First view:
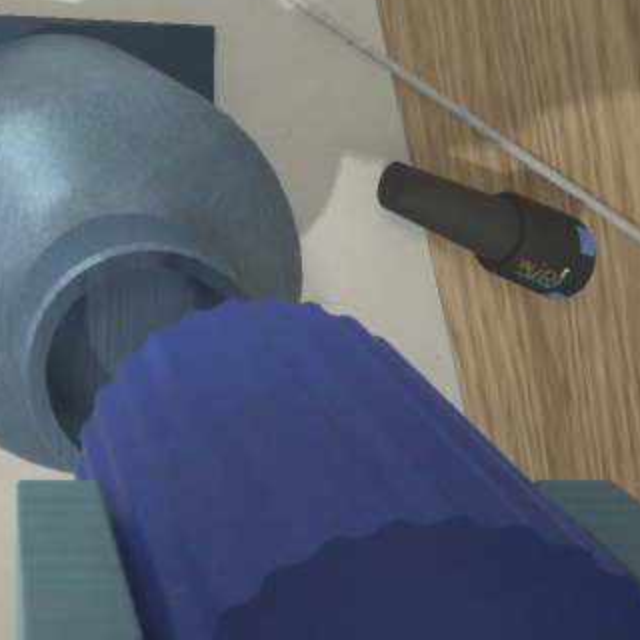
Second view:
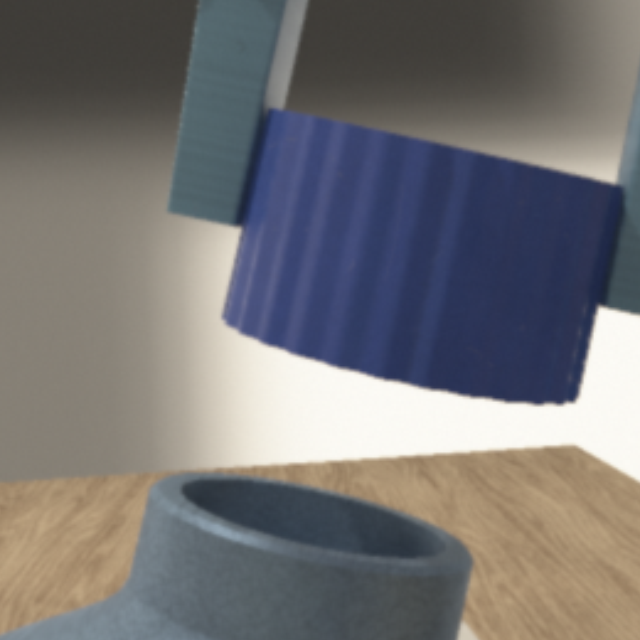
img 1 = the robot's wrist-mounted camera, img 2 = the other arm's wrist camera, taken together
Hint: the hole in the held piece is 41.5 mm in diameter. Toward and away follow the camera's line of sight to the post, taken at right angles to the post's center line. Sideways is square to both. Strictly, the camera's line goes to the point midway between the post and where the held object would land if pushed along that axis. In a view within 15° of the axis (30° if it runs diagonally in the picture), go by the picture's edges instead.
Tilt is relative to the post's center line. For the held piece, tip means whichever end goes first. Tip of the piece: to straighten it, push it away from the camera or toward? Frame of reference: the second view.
Toward

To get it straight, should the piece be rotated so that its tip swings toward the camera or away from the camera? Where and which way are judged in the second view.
Toward the camera

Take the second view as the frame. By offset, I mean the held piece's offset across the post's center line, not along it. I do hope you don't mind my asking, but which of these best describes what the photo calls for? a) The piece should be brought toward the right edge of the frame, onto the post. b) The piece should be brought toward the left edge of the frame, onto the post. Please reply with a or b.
b

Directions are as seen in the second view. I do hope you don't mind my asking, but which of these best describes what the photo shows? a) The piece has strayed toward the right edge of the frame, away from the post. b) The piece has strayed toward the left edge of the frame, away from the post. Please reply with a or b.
a

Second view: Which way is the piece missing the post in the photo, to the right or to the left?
It's missing it to the right.

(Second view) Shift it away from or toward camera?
Toward
